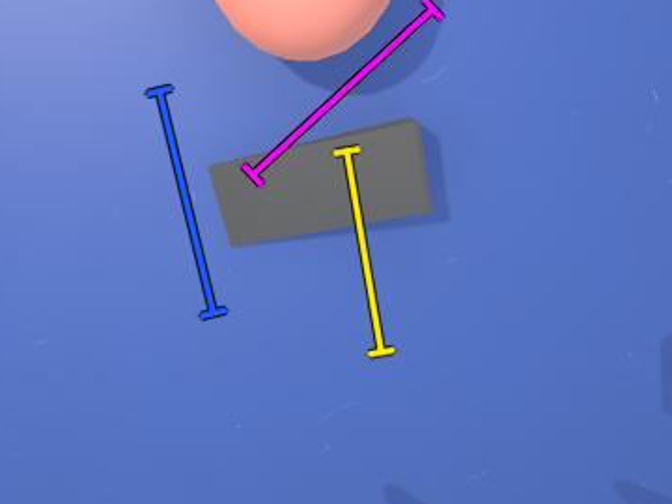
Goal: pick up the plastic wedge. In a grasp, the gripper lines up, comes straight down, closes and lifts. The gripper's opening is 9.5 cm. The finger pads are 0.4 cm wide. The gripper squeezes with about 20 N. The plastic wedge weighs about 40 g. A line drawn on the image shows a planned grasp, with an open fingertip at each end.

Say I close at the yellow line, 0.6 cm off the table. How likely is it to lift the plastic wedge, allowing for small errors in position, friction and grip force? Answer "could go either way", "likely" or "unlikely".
unlikely
